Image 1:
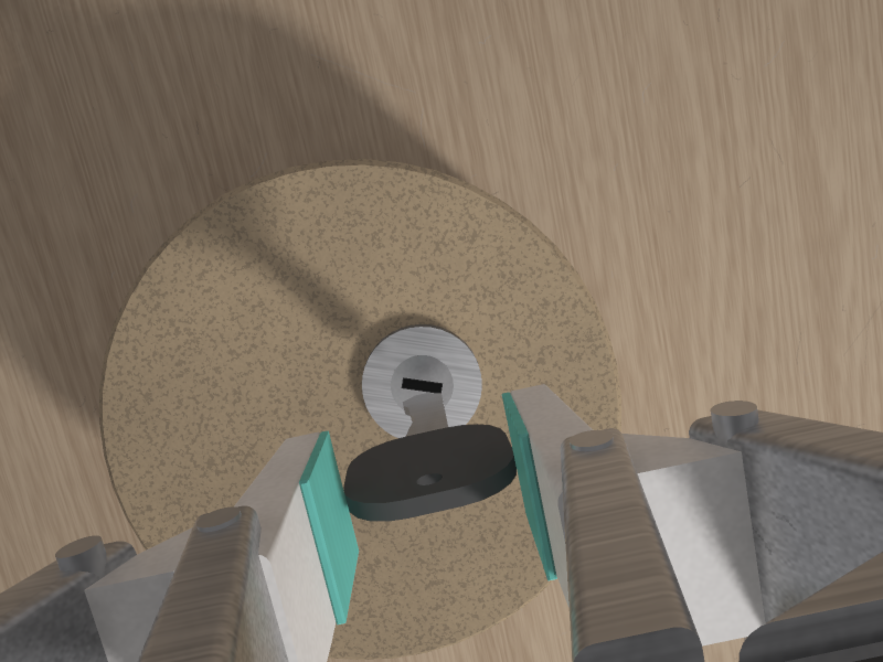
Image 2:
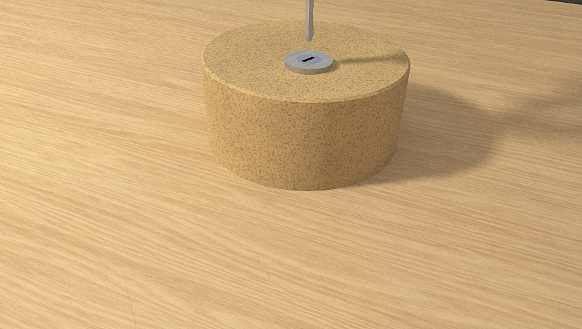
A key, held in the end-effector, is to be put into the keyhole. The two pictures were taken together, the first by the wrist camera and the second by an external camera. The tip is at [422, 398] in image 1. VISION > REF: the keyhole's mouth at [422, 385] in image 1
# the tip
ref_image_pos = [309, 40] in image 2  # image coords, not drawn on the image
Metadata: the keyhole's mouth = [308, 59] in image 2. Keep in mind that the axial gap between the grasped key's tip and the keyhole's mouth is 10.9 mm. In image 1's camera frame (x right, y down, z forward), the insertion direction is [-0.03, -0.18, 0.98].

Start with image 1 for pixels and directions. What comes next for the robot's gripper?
Roll the key 20.8° clockwise, as seen from its tail end. Then guide it straight in.
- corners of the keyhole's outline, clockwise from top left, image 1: [402, 377], [442, 383], [441, 394], [401, 388]
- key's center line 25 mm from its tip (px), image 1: [426, 436]
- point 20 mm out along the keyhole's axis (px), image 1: [422, 410]
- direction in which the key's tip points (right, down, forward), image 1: [-0.06, -0.18, 0.98]
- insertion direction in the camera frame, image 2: [-0.03, 0.82, 0.58]
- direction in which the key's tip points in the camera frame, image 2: [-0.01, 0.80, 0.60]
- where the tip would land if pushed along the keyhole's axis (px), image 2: [308, 59]
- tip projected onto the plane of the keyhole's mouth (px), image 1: [422, 385]
